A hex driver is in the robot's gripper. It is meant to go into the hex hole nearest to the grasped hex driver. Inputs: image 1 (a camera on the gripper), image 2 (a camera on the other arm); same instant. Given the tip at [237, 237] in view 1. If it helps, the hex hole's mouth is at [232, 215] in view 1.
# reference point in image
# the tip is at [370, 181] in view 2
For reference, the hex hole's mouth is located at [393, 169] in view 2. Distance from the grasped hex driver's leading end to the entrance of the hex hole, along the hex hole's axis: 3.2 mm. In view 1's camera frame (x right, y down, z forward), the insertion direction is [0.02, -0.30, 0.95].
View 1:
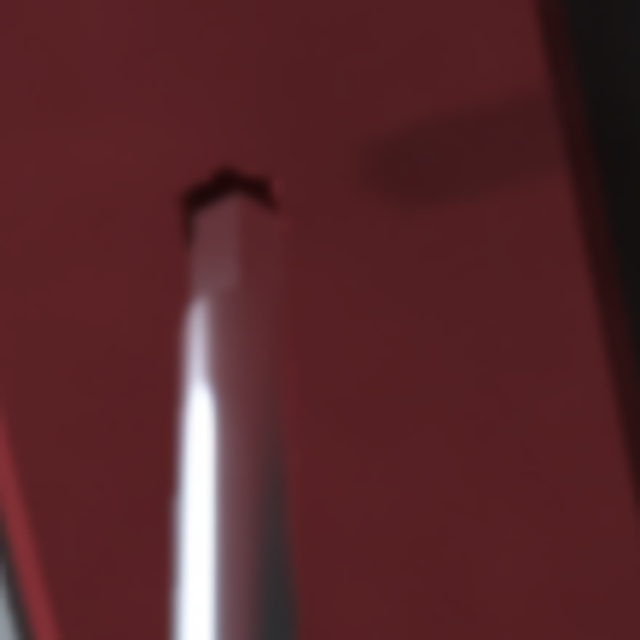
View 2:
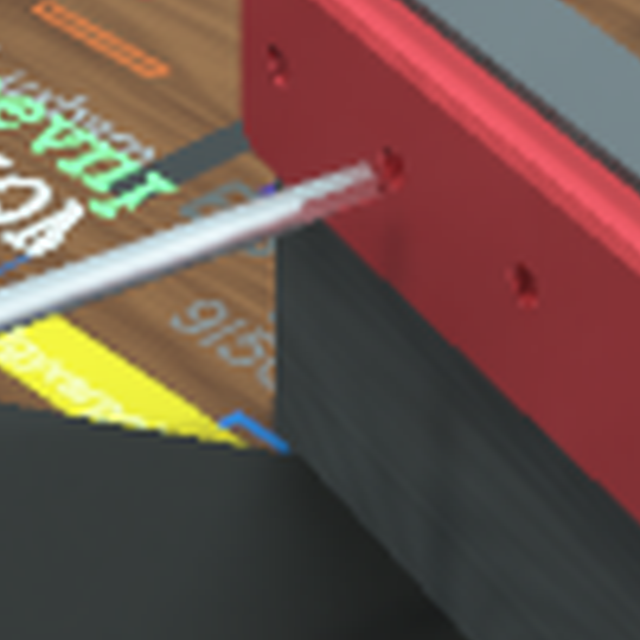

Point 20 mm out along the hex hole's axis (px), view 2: [233, 218]
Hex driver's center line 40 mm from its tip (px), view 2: [45, 296]
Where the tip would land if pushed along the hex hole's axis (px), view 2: [395, 173]
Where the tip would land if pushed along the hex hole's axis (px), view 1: [238, 205]
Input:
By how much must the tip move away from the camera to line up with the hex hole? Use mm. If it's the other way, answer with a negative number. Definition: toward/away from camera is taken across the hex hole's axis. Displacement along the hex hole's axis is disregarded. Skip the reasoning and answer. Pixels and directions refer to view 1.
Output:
+0.5
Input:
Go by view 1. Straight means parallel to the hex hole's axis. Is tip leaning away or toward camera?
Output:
away
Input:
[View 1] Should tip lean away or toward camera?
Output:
toward
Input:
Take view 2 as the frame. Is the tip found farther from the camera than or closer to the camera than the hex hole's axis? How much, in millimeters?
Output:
Closer, 0.1 mm
